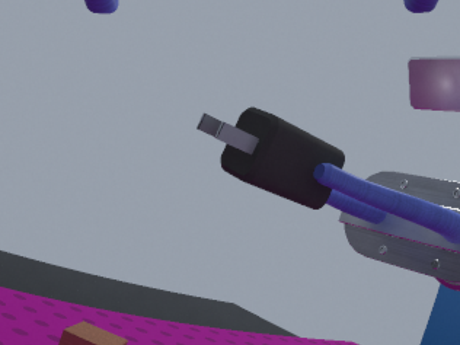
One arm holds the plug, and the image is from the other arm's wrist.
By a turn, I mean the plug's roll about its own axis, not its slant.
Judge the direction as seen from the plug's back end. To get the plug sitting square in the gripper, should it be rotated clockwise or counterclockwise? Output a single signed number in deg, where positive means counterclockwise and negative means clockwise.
-9
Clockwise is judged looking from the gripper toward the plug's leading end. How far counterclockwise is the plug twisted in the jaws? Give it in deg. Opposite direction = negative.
+9
